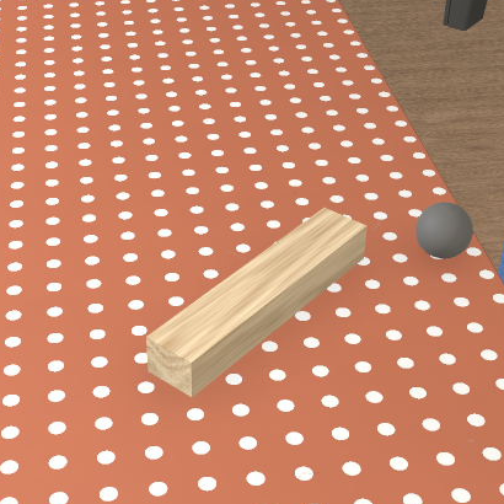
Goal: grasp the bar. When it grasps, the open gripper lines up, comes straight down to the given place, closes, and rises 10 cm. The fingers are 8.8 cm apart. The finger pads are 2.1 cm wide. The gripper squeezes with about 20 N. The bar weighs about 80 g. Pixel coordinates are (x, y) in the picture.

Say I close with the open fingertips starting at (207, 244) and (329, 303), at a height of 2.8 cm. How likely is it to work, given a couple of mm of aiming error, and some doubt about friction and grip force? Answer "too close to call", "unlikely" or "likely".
unlikely
